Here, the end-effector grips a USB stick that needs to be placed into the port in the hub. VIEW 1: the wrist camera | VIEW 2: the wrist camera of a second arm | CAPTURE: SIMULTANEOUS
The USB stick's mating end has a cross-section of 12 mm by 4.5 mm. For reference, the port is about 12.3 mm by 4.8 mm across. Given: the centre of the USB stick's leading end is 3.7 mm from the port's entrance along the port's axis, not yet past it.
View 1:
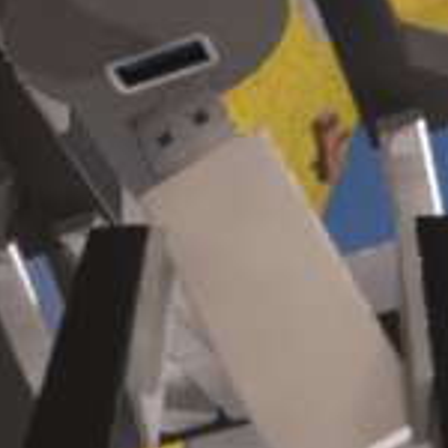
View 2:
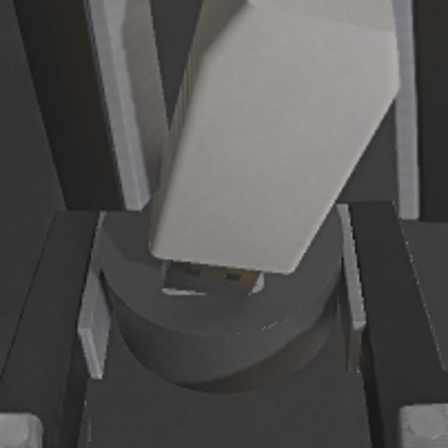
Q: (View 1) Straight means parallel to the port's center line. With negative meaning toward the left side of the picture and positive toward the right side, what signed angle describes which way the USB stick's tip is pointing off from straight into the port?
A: -17°
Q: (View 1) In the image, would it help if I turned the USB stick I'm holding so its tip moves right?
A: Yes
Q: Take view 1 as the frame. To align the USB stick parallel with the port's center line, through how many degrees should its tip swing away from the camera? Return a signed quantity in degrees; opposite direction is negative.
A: 5
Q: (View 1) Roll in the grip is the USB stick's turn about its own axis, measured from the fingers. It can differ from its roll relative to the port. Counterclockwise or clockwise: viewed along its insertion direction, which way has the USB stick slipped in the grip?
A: It has slipped counterclockwise in the grip.
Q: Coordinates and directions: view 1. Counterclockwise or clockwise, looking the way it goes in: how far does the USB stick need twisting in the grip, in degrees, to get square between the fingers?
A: clockwise, 11 degrees
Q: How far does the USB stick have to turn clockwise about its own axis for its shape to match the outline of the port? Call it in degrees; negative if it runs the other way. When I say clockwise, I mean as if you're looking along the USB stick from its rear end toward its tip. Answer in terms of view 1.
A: 0
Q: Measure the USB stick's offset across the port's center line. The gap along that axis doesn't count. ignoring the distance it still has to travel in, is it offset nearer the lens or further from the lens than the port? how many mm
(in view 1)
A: further from the lens, 3.6 mm
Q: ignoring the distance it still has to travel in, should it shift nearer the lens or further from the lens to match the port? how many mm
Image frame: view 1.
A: nearer the lens, 3.6 mm
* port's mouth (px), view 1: (162, 64)
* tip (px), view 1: (170, 102)
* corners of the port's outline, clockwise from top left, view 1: (111, 68), (199, 38), (212, 59), (126, 89)
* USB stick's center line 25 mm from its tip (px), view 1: (254, 257)
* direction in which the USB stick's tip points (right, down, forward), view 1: [-0.46, -0.80, 0.38]
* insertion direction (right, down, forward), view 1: [-0.19, -0.84, 0.50]
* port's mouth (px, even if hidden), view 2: (212, 274)
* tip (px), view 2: (205, 279)
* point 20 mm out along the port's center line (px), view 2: (202, 176)
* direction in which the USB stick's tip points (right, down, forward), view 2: [-0.22, 0.51, 0.83]
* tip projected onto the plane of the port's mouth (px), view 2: (207, 295)
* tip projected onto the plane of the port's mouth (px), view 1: (167, 81)
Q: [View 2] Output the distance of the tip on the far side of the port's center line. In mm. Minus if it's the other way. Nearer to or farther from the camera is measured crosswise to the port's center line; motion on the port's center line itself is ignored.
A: -3.5
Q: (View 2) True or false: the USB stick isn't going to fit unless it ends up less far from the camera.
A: False
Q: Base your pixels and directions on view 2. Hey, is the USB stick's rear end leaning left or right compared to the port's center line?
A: right
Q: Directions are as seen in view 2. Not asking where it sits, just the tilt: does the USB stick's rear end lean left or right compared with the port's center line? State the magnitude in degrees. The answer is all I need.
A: 14 degrees right
